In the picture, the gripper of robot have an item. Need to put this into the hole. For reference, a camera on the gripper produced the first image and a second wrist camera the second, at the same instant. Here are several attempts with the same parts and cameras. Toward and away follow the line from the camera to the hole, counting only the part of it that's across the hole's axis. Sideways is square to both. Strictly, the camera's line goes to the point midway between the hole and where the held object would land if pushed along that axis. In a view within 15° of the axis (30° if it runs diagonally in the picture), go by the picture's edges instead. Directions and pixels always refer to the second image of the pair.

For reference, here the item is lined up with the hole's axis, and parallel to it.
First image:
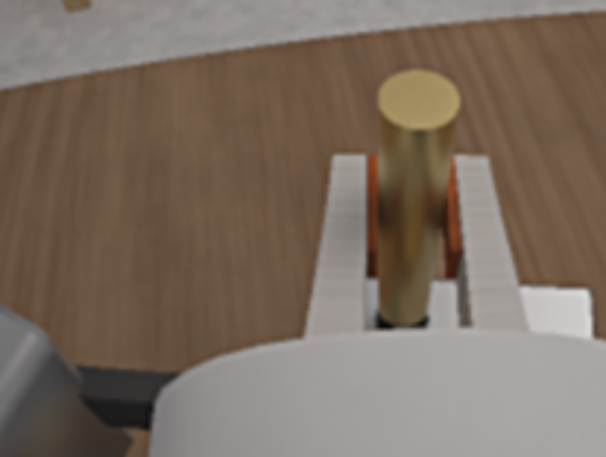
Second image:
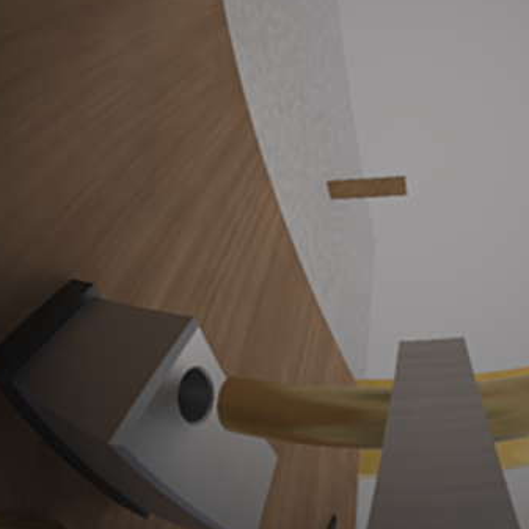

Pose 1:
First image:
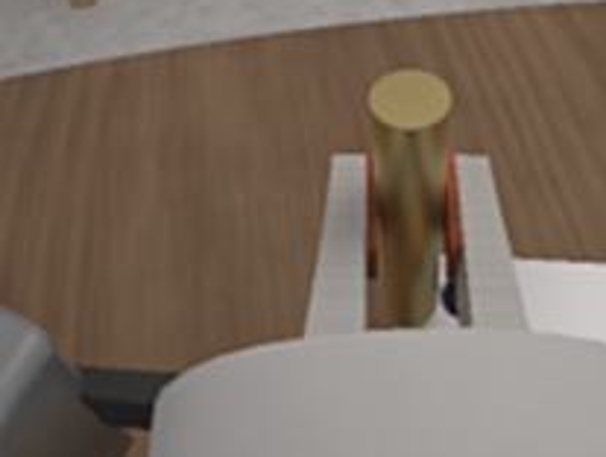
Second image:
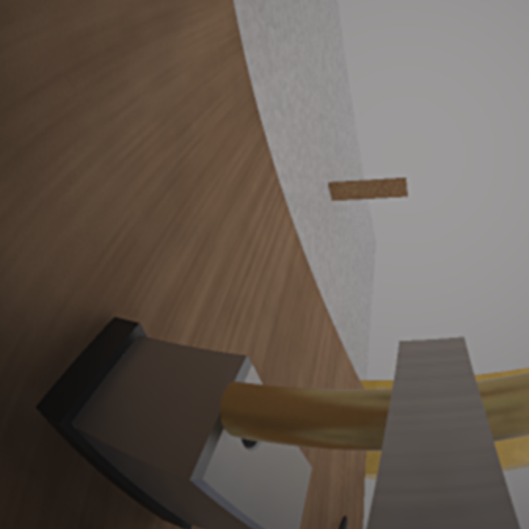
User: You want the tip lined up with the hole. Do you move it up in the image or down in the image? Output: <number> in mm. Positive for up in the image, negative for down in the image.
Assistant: -3.2
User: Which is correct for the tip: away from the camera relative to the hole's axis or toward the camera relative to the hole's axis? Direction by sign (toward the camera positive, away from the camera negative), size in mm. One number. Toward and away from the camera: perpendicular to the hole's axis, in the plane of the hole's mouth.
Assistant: 14.9
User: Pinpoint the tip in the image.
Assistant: (236, 409)
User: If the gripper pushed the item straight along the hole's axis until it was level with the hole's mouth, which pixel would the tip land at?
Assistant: (225, 406)
